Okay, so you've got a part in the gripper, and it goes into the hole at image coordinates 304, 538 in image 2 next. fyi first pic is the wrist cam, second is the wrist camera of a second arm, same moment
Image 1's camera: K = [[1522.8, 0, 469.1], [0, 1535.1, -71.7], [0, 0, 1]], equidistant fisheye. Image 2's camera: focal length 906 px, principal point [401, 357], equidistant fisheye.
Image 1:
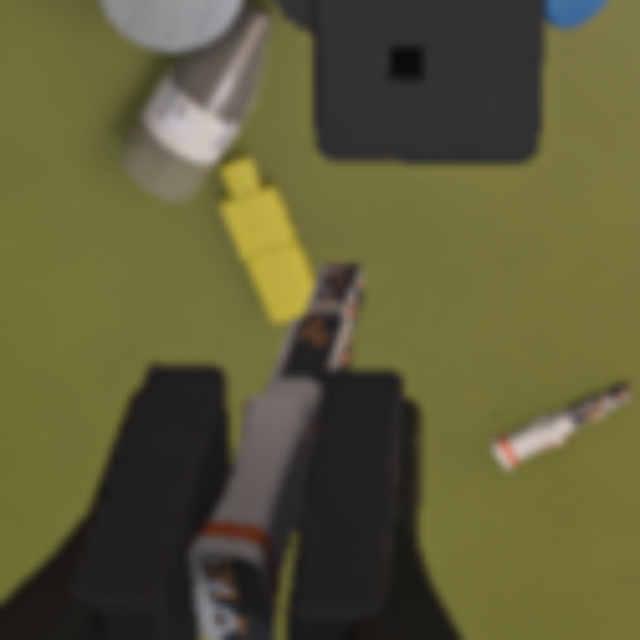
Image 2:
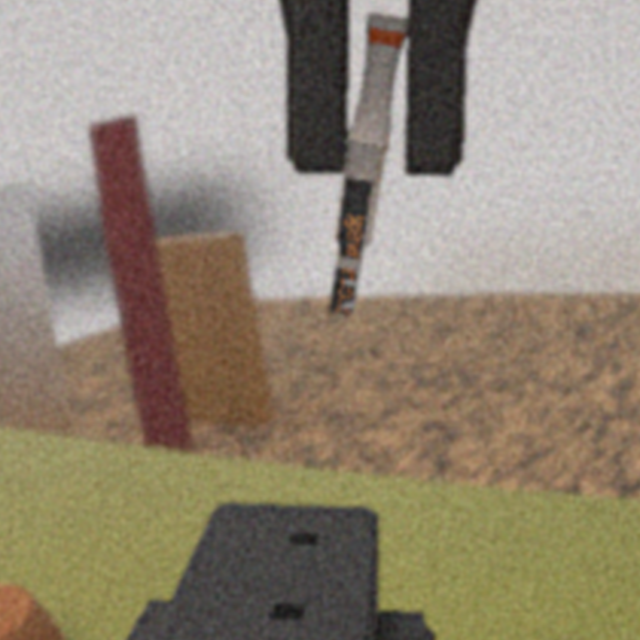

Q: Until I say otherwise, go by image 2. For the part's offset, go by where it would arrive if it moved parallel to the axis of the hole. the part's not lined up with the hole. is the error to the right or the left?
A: to the right

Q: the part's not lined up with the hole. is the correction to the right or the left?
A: to the left

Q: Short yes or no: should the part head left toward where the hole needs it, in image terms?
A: Yes

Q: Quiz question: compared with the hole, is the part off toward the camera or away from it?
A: Away from it

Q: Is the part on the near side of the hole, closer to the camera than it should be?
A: No

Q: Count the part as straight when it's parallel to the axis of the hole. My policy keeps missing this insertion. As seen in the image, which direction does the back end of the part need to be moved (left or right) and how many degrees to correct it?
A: Left, 8 degrees

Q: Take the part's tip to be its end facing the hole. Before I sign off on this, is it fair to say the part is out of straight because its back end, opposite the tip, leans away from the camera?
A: Yes

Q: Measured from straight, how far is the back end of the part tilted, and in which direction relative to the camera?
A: 4°, away from the camera
